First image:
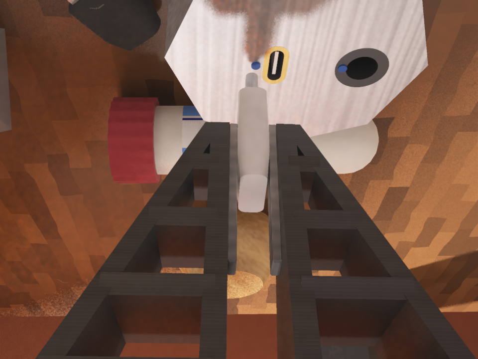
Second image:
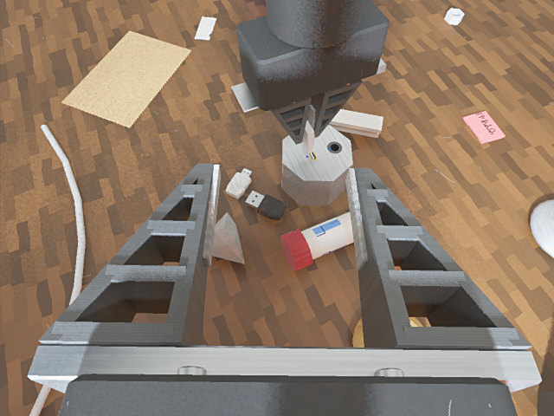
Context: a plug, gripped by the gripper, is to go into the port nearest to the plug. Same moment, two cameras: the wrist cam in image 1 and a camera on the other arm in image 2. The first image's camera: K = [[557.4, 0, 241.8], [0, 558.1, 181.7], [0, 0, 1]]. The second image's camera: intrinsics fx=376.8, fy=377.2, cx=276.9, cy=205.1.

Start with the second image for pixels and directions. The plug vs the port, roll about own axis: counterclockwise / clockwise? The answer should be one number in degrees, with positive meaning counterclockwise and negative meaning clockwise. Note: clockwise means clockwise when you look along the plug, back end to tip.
1
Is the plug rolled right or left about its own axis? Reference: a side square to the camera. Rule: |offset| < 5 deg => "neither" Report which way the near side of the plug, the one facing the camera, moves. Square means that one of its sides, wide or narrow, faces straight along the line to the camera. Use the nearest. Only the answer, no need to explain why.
right
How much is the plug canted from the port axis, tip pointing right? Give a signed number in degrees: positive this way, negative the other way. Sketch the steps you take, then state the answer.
Tip at x=306, y=151
20 mm back along its center line: x=307, y=134
If it were straight, that would be at x=308, y=134
The difference has a component of 0.9 px left
At about 1.43 px/mm, that's 0.9 / 1.43 = 0.6 mm
Its back end leans asin(0.6 / 20) = 2° that way, so its tip points right
Answer: 2
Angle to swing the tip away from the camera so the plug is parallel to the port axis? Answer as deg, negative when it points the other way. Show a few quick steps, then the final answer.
If it were straight, the plug would be seen about 37° from end-on
It's seen about 38° from end-on
Its back end leans 38 - 37 = 1° farther from the camera, so its tip points closer to the camera
Answer: 1
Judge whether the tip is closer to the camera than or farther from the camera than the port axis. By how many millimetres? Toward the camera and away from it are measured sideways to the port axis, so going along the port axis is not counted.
2.6 mm closer
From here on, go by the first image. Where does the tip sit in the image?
x=251, y=86
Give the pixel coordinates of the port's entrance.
x=275, y=65
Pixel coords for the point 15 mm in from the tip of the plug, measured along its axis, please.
x=251, y=141
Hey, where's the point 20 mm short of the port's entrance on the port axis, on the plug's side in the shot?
x=281, y=138
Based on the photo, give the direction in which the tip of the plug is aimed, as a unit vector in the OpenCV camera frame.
[0.00, -0.82, 0.58]
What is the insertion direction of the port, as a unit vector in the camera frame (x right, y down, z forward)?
[-0.02, -0.83, 0.56]
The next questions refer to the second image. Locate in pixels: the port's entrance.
x=312, y=154
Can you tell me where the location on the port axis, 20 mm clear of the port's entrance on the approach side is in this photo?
x=314, y=138
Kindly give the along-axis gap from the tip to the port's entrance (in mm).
6.5
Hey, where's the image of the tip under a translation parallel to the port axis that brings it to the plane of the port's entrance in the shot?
x=305, y=156
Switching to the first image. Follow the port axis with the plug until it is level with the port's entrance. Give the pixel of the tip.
x=250, y=64
